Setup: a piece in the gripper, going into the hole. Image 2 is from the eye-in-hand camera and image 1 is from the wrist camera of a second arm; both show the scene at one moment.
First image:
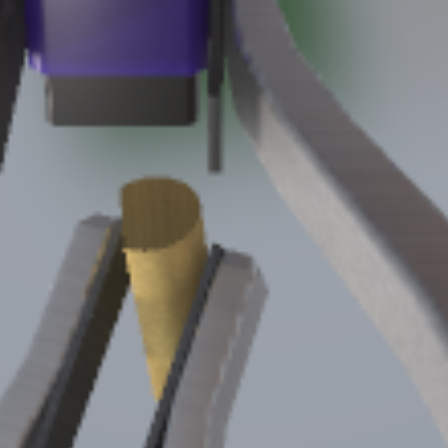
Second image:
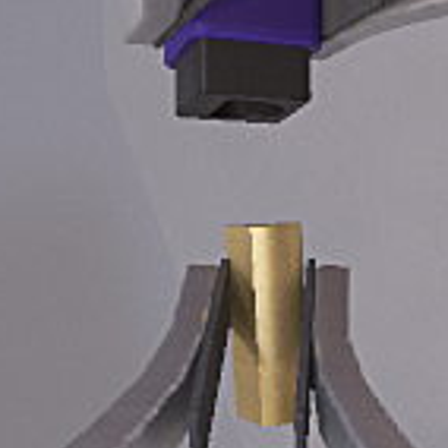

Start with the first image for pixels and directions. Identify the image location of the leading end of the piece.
(150, 213)
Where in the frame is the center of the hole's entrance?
(127, 86)
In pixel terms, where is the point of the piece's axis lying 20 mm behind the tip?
(171, 327)
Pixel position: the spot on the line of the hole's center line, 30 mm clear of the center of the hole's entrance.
(136, 297)
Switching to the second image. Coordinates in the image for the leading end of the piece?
(259, 225)
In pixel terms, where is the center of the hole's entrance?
(241, 109)
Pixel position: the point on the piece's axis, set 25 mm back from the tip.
(269, 402)
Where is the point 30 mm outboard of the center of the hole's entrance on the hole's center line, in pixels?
(243, 323)
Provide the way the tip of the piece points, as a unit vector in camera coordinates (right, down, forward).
[-0.05, -0.99, -0.09]
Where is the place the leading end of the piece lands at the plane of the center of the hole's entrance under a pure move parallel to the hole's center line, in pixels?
(259, 108)
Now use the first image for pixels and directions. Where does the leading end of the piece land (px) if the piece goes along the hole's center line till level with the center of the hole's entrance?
(146, 93)
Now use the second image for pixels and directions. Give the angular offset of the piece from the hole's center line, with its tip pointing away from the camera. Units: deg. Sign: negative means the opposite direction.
-9
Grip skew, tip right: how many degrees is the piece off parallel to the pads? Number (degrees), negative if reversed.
-3
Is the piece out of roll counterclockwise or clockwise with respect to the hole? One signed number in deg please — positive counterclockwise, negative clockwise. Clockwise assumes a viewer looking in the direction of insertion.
-7
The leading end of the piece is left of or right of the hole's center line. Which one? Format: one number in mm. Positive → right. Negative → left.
2.4
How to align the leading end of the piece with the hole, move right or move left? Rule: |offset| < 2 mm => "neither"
left
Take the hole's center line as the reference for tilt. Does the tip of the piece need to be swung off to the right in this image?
Yes.
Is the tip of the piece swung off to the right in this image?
No.
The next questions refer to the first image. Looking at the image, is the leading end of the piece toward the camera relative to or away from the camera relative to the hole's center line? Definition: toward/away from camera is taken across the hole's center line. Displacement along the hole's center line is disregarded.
toward
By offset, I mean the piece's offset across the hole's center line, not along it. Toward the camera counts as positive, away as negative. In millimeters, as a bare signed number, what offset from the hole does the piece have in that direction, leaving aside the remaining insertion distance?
1.5
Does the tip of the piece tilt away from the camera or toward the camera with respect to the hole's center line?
toward
